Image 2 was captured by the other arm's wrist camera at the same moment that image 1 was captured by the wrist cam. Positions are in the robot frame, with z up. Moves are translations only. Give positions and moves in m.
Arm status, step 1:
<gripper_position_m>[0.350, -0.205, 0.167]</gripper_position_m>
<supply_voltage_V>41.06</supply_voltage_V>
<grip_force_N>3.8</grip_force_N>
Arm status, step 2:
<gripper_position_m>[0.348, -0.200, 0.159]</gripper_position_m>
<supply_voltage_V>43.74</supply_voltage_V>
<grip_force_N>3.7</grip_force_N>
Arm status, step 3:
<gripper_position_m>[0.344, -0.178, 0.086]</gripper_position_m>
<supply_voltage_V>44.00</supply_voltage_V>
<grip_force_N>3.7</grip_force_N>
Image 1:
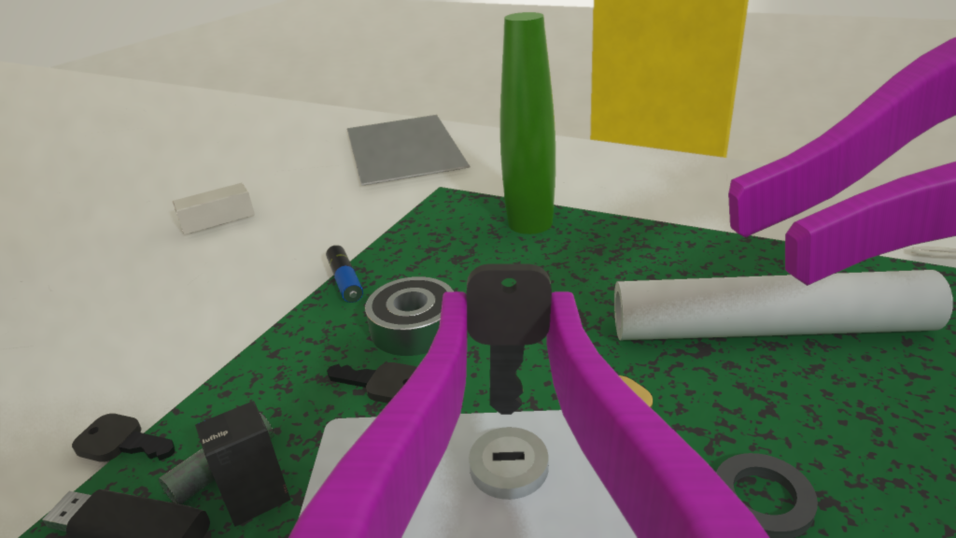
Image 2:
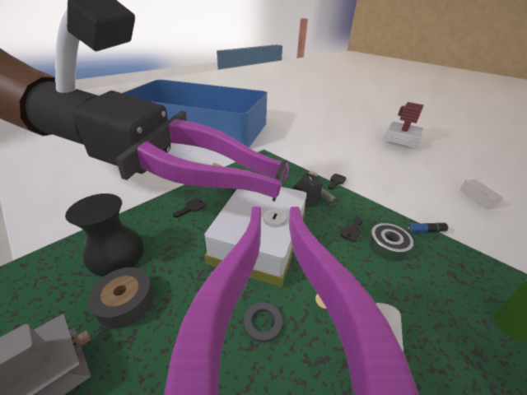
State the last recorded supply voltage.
44.00 V
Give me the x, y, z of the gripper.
[0.344, -0.178, 0.086]
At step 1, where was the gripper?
[0.350, -0.205, 0.167]
